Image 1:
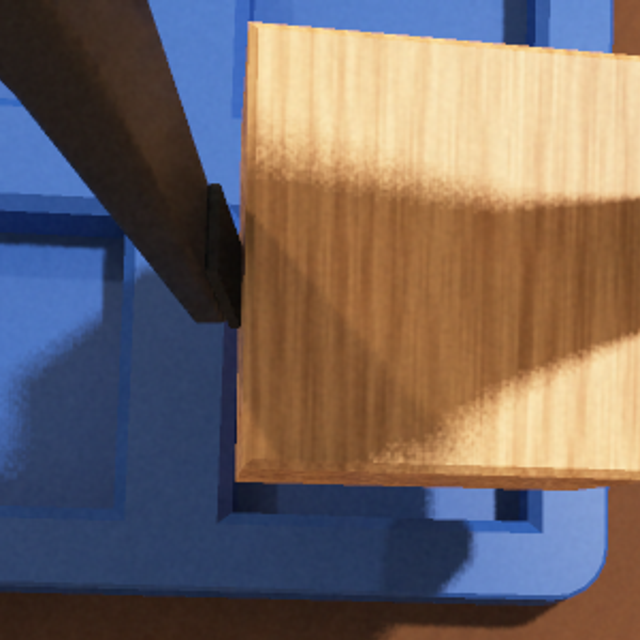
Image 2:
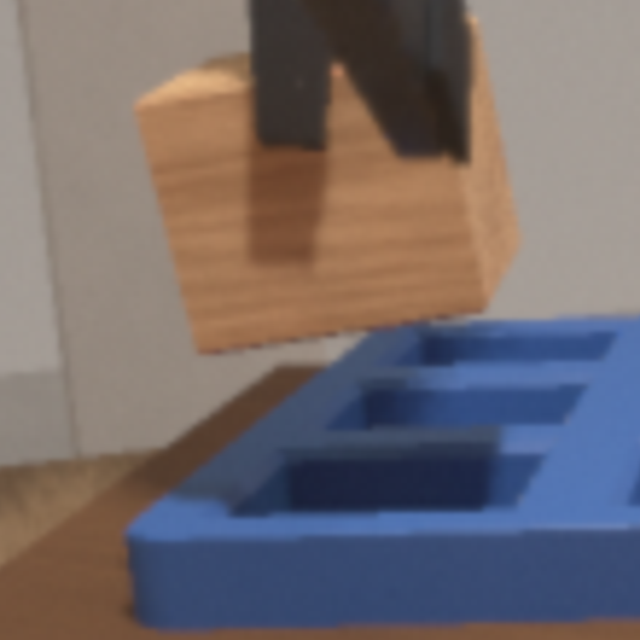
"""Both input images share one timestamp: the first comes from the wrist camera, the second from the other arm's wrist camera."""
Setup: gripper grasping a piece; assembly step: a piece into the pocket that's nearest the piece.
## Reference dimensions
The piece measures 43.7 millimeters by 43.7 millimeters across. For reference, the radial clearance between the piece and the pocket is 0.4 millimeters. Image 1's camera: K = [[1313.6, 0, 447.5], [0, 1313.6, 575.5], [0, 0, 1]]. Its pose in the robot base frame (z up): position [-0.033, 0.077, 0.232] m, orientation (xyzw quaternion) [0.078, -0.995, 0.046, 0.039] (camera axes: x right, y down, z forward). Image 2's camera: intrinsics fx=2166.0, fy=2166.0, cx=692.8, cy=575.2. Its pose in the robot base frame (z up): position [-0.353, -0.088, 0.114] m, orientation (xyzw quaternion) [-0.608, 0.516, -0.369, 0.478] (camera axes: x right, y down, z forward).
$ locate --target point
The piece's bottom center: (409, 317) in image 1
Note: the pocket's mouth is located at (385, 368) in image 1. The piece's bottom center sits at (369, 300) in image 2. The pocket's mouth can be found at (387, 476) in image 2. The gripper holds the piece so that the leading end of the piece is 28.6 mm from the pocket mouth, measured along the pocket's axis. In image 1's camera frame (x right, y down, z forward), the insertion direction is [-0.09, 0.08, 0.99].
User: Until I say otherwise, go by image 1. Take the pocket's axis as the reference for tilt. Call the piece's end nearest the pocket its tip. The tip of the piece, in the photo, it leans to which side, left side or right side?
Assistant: left
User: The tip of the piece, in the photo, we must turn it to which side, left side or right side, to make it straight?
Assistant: right
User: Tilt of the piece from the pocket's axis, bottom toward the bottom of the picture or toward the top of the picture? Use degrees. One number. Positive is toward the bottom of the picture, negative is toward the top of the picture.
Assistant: -7
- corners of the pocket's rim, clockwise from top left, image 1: (241, 217), (533, 232), (529, 520), (230, 510)
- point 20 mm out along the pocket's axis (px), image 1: (391, 333)
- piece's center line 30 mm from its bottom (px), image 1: (450, 272)
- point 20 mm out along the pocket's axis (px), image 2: (377, 352)
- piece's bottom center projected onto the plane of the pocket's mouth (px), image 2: (384, 479)
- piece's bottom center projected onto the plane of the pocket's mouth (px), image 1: (398, 370)
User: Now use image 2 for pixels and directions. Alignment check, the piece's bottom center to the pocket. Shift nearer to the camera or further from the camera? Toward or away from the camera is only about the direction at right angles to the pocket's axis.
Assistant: further
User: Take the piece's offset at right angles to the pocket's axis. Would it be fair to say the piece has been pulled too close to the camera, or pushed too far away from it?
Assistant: pulled
